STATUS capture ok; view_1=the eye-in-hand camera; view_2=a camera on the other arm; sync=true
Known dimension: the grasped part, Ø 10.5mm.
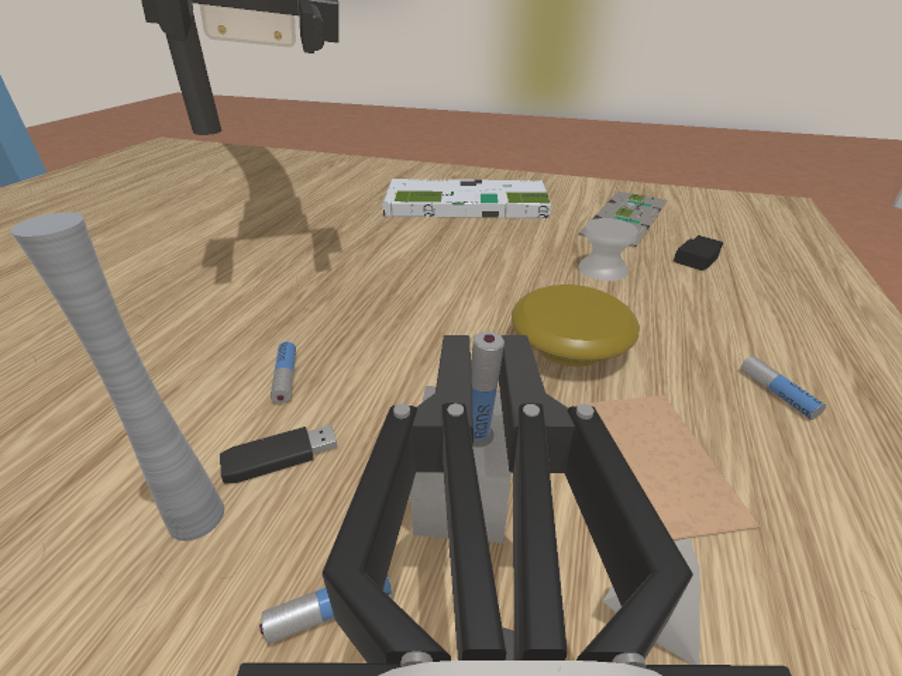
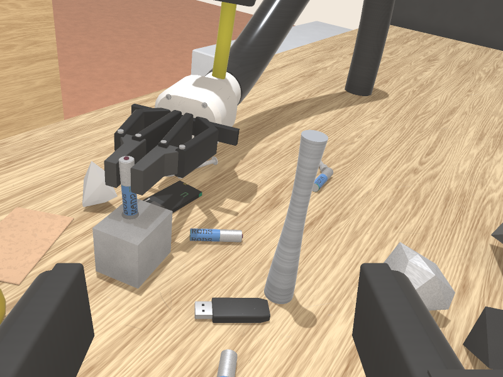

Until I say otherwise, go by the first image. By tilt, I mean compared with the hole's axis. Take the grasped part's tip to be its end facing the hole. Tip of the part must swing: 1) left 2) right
2
